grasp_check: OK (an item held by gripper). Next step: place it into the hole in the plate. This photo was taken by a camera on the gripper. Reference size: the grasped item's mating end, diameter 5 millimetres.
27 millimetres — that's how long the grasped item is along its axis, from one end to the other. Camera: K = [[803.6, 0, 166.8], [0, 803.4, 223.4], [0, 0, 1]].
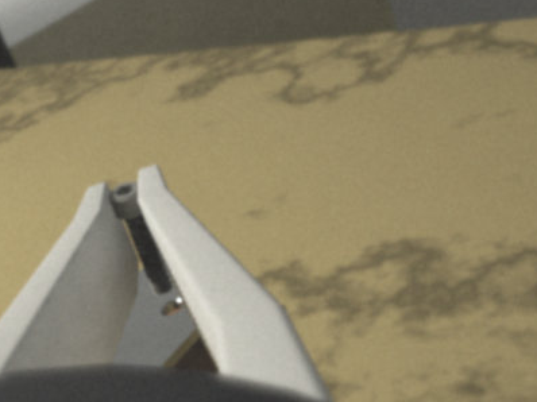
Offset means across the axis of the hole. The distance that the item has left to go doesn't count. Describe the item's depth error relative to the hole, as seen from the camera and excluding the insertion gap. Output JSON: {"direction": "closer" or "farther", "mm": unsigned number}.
{"direction": "closer", "mm": 6}
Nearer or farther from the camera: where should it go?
farther
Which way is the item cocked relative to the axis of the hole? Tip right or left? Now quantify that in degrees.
left, 2°
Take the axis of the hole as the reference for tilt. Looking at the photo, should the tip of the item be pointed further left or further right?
It should be pointed further right.
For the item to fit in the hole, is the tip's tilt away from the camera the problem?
Yes
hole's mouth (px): [172, 307]
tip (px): [162, 288]
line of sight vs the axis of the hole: 59°
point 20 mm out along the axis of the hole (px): [141, 238]
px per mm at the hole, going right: 4.2
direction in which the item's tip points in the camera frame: [0.30, 0.81, 0.50]
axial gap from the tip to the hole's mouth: 9 mm
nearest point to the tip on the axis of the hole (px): [158, 276]
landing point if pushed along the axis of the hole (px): [177, 320]
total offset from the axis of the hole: 6 mm
